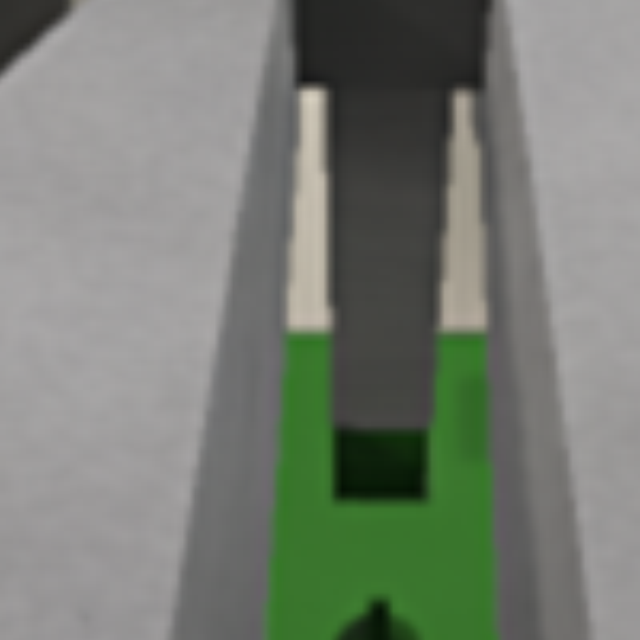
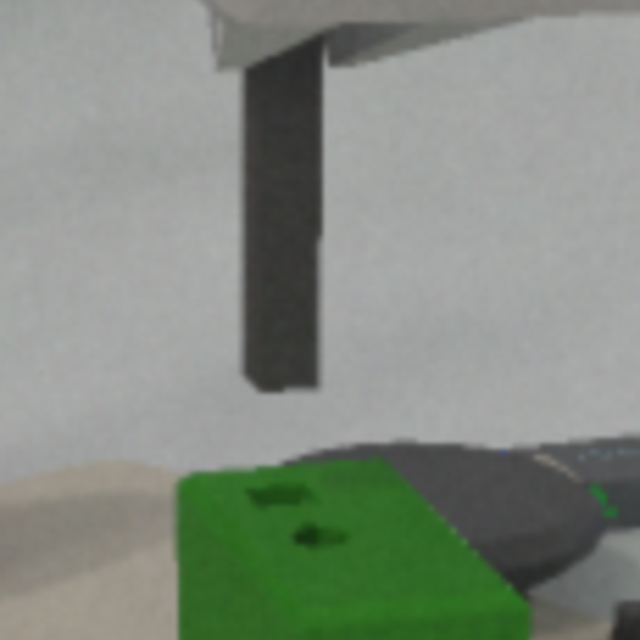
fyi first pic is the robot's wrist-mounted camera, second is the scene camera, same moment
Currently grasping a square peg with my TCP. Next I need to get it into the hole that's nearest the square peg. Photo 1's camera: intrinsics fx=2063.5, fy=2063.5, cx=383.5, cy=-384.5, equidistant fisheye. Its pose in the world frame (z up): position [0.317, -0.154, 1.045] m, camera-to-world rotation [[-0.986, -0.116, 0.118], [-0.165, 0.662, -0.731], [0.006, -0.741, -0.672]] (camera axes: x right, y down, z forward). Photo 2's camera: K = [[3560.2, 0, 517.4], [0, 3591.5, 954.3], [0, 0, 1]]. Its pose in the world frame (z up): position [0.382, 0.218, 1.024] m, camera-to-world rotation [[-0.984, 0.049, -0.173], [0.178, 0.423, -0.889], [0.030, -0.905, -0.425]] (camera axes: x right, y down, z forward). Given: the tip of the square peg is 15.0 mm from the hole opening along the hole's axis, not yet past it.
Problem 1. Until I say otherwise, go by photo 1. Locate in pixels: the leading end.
[382, 383]

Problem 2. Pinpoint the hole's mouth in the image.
[381, 458]

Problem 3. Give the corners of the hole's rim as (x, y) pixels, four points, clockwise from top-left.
[334, 414], [430, 415], [430, 502], [331, 500]

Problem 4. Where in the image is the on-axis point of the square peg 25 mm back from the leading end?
[386, 224]

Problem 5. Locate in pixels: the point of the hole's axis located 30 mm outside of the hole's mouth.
[383, 293]

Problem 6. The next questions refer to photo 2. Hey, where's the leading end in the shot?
[281, 382]

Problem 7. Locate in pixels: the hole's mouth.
[281, 494]

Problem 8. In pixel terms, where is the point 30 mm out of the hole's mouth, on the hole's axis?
[281, 267]

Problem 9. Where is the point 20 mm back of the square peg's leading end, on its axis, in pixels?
[282, 228]

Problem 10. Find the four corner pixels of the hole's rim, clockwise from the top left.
[241, 487], [303, 482], [321, 501], [258, 506]

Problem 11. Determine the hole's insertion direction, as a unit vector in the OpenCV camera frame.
[-0.03, 0.90, 0.42]

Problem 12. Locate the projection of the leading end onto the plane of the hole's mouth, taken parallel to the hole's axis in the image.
[281, 494]

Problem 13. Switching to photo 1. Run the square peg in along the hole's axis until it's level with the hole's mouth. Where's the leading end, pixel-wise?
[381, 458]

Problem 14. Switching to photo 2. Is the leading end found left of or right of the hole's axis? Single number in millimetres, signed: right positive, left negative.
0.0

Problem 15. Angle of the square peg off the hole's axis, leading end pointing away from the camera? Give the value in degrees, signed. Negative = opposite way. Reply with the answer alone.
0
